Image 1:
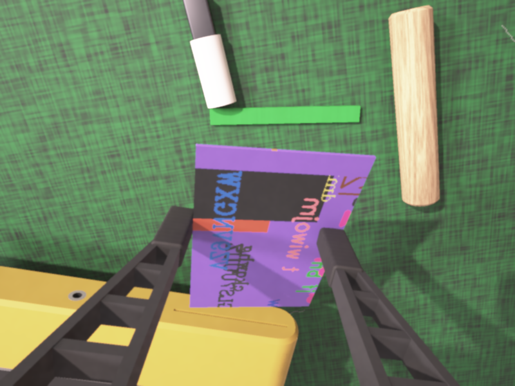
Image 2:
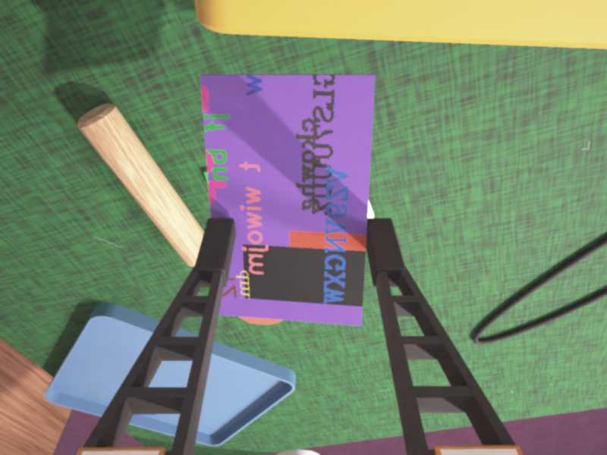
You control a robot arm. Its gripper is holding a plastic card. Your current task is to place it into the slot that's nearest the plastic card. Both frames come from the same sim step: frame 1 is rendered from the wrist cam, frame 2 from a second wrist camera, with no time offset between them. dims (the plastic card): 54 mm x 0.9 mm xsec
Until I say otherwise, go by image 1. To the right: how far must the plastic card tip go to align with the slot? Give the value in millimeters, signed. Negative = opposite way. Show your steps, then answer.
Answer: Tip at [250, 306], slot at [231, 318]
Gap along the axis ≈ 12.2 mm
Pushed straight in, it lands at [245, 327]
Its miss has a component of 16.1 px to the right
Scale that way ≈ 2.14 px/mm
Offset = 16.1 / 2.14 = 7.5 mm
=> -7.5

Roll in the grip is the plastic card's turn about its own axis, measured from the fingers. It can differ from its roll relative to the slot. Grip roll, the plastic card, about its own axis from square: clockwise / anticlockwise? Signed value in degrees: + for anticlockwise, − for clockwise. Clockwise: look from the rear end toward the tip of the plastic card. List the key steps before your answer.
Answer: Across its tip, its midline runs from [192, 306] to [305, 305]
Square in the fingers, that would run from [193, 299] to [306, 313]
So it's rolled about 8° anticlockwise
=> 8

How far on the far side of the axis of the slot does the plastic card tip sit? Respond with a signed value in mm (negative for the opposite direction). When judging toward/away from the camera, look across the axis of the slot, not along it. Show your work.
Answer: Image 1: tip at [250, 306], slot at [231, 318]
Image 2: tip at [285, 74], slot at [310, 27]
Let g be the gap along the axis, d the offset away from image 1's camera, and s the offset to the right in image 1
s ≈ 7.5 mm
In image 1 it looks 6.5 mm out along the axis: 0.77 g + 0.64 d - 0.02 s = 6.5
In image 2 it looks 13.2 mm out along the axis: 0.97 g - 0.26 d + 0.03 s = 13.2
Solving: g = 12.2 mm, d = -4.3 mm
=> -4.3

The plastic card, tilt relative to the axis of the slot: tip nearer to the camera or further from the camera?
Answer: further

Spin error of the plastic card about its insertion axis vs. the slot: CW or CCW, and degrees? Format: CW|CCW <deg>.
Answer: CCW 8

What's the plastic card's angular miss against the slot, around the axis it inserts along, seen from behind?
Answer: 8 degrees counterclockwise
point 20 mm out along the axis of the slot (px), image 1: [238, 282]
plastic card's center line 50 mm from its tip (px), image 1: [269, 232]
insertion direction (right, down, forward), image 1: [-0.19, 0.92, 0.35]
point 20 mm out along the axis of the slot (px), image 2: [307, 93]
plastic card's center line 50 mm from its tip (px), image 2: [287, 228]
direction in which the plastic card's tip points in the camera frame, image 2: [0.00, -0.94, -0.33]
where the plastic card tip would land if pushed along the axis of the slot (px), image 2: [286, 31]

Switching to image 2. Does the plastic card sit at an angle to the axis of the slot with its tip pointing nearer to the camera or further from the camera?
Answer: further

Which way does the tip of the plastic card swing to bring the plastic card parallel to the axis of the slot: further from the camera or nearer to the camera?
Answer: nearer

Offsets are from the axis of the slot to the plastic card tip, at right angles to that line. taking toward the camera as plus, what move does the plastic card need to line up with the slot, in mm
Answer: -5.1 mm

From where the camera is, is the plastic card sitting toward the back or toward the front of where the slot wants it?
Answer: front

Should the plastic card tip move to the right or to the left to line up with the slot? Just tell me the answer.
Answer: right

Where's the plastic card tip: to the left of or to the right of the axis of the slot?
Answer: left
